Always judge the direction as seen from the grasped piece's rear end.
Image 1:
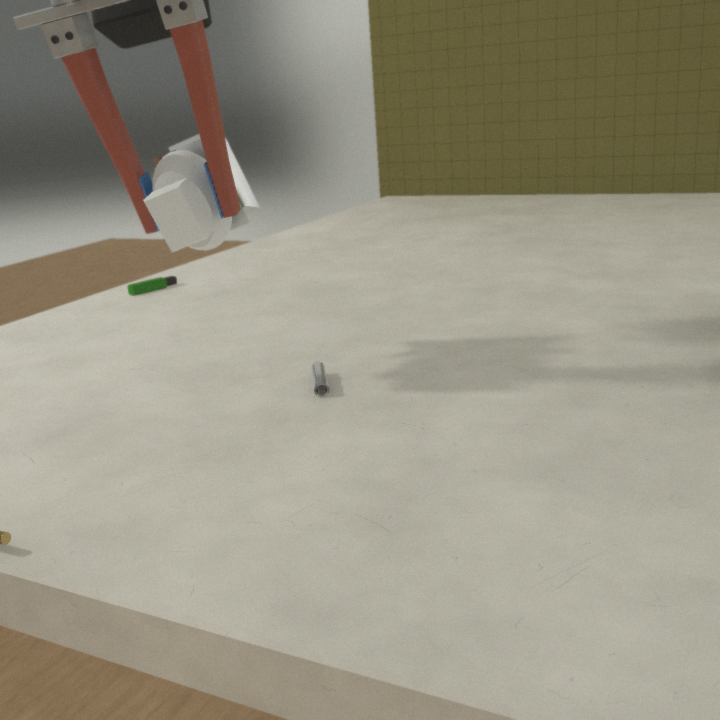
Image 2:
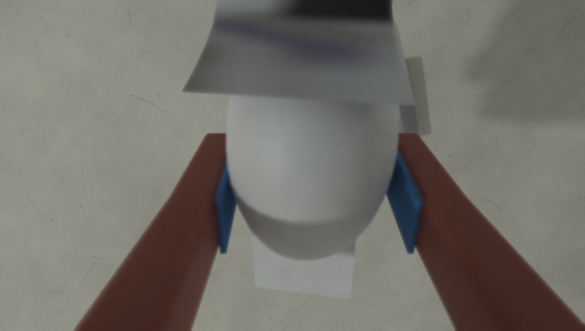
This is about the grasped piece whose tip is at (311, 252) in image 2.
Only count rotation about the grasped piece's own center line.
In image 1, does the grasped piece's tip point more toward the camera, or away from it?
Toward
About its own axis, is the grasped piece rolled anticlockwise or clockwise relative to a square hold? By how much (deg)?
Clockwise, 10.1 degrees
